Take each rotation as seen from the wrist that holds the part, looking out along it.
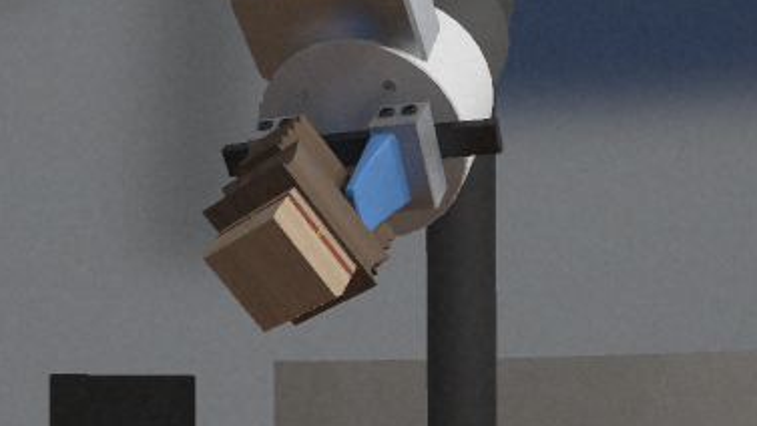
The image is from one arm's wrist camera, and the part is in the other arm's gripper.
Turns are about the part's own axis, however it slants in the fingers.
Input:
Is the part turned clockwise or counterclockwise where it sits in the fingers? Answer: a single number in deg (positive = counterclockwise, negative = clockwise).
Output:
-24
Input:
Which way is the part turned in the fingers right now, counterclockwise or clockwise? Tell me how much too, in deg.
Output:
Clockwise, 24°
